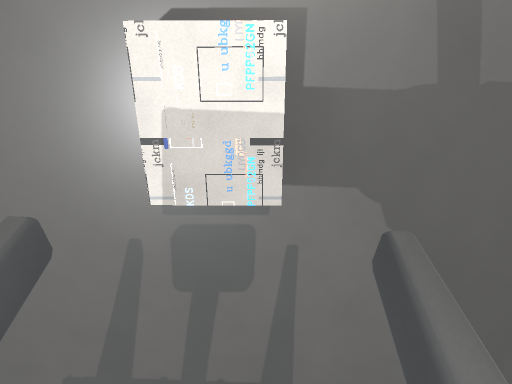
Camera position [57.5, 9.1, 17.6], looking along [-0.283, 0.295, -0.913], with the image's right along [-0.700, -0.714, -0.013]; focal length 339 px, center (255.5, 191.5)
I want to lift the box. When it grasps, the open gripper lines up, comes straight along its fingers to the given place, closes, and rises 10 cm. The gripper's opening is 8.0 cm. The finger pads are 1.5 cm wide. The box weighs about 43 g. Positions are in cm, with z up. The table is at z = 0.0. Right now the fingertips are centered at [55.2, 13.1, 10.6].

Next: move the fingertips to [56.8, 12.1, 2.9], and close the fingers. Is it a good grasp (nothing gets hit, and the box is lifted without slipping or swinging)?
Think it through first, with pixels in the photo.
Open fingertips: [128, 103] and [315, 110]
Their height above the table: 2.9 cm
Way in: clear.
The fingers overlap it by 1.1 cm from their tips.
Width at the pads: 6.0 cm
Once gripped, the pads press on it head-on.
Weight: about 43 g
Center of mass: [216, 113]
The pads can hold that.
Answer: Yes
